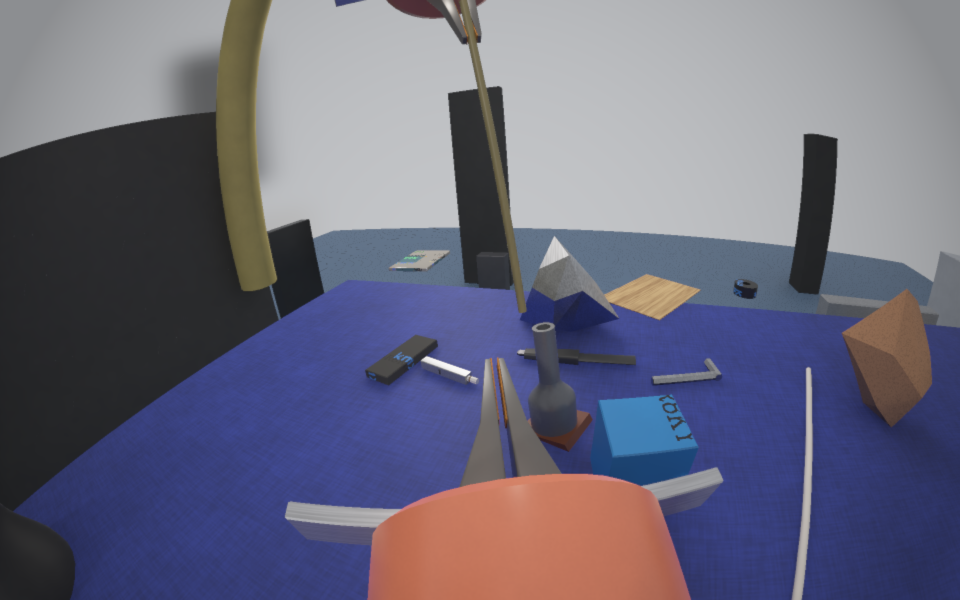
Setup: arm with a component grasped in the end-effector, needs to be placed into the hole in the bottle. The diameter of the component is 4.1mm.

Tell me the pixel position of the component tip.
(522,311)
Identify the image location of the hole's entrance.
(543,327)
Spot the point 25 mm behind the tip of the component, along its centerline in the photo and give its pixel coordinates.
(514,262)
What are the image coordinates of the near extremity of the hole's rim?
(543,330)
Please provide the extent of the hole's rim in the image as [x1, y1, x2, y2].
[536, 324, 550, 330]
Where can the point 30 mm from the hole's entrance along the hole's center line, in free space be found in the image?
(535,269)
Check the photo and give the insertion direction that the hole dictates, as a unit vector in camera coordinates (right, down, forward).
[0.18, 0.94, 0.30]
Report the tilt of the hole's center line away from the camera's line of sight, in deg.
67
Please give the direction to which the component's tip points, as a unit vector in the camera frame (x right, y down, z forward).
[0.18, 0.95, 0.26]
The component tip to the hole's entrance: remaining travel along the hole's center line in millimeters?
10 mm
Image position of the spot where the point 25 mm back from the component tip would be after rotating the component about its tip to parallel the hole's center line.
(515,262)
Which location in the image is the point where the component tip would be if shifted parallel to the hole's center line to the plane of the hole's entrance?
(525,330)
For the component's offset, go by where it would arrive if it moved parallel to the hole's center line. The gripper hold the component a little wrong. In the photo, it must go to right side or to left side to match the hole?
Right side
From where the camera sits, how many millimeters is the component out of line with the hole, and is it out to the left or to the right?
9 mm, to the left
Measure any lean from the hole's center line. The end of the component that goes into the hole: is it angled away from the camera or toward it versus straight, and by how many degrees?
Toward the camera, 2°
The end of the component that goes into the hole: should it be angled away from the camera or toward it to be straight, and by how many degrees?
Away from the camera, 2°
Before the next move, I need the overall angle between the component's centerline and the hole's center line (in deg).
3
